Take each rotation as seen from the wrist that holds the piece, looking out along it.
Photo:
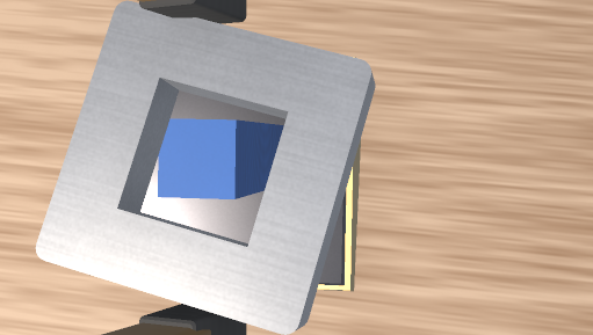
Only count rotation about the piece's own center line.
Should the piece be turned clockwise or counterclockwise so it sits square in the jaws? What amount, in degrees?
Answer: Counterclockwise, 15.3 degrees
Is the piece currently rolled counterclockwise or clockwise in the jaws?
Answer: Clockwise
